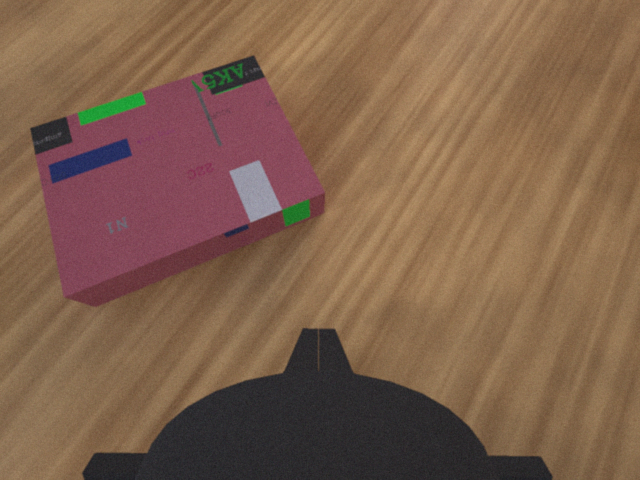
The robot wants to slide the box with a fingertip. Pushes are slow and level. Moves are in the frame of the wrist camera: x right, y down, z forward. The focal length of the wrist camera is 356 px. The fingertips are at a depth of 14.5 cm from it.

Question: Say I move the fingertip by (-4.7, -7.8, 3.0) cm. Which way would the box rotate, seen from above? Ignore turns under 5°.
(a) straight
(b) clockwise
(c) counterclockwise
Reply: c

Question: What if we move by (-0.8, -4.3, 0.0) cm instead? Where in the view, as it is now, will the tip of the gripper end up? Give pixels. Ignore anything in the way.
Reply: (299, 228)
